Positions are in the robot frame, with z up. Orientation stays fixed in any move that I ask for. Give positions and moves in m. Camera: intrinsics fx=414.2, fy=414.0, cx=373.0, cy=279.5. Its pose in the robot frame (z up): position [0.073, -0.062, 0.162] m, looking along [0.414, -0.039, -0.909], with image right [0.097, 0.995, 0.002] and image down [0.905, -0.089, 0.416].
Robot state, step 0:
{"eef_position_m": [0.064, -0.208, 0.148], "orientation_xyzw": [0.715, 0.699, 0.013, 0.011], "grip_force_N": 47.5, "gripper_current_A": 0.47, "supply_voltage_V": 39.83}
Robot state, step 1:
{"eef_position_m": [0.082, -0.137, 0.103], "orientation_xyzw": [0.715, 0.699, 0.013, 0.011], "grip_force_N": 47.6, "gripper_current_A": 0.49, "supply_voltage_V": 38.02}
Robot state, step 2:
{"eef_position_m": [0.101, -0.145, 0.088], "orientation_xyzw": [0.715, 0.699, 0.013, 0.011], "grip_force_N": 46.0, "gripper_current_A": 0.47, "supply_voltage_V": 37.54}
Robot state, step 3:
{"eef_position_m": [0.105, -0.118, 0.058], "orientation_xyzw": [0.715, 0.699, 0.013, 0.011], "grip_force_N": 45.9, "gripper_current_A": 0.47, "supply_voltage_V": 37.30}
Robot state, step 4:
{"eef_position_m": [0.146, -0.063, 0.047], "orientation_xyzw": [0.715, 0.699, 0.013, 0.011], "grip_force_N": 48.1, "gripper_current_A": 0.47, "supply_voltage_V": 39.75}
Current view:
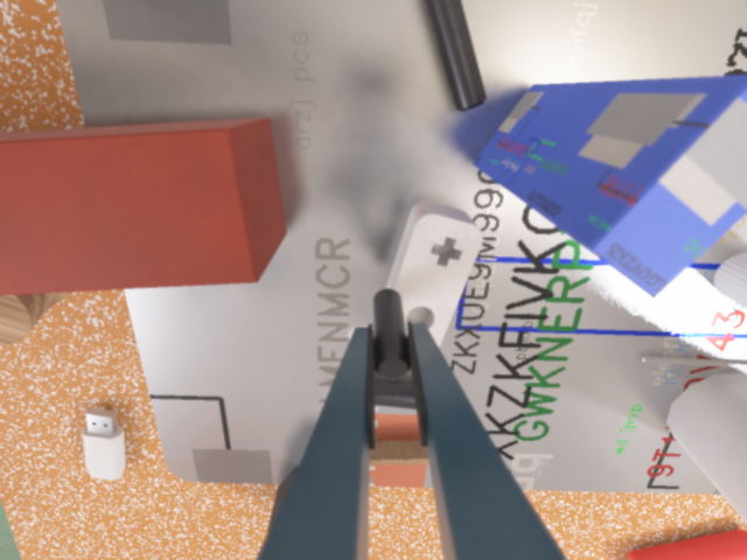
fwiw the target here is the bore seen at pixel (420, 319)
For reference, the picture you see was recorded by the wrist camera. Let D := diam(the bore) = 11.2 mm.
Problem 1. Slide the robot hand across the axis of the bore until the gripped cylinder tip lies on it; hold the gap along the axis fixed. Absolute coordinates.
[0.157, -0.051, 0.047]

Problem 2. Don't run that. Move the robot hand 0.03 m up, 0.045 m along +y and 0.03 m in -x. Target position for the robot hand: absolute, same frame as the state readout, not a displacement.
[0.116, -0.018, 0.077]
